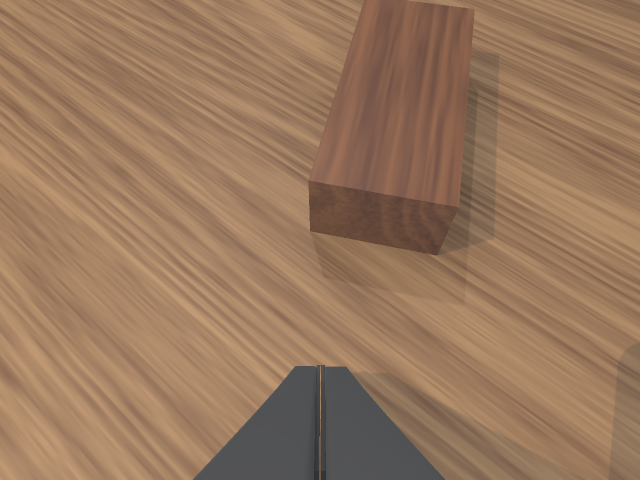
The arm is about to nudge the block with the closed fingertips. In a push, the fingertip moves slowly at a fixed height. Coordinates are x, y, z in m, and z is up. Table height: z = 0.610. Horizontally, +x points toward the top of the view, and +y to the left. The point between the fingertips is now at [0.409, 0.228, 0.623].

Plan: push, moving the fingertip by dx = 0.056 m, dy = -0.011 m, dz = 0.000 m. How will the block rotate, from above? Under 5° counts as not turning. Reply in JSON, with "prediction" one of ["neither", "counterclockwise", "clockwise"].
{"prediction": "neither"}
